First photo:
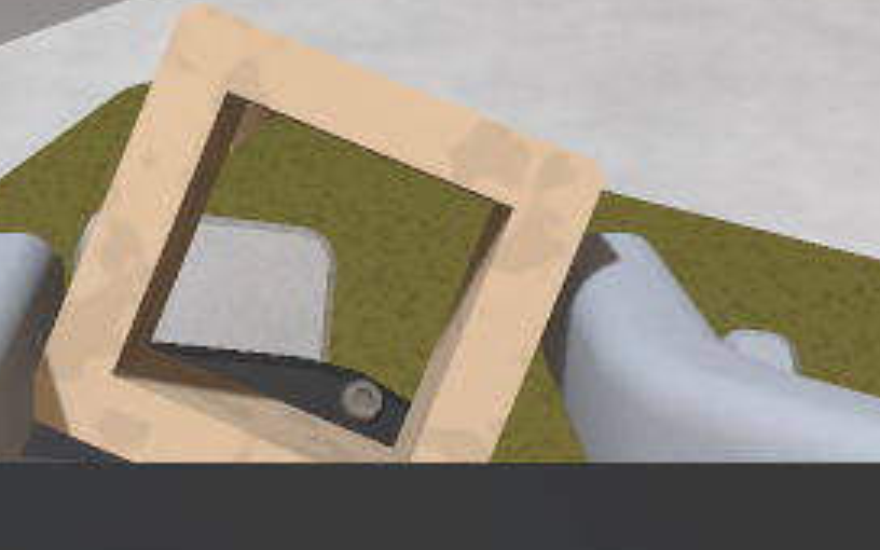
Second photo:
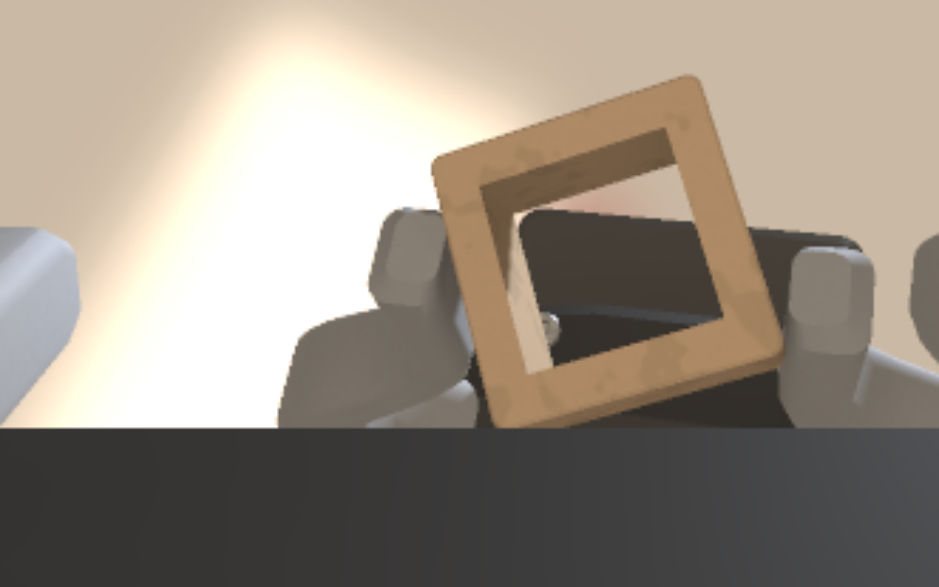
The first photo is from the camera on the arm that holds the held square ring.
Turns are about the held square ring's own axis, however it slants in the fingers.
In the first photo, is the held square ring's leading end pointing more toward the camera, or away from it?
Away
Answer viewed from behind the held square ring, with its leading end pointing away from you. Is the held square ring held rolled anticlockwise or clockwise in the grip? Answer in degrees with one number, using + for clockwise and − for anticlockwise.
22
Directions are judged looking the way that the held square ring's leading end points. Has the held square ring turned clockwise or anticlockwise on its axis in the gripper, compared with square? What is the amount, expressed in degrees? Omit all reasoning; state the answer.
Clockwise, 22°
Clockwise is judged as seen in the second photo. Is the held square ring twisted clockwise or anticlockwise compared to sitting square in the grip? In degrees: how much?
Anticlockwise, 22°
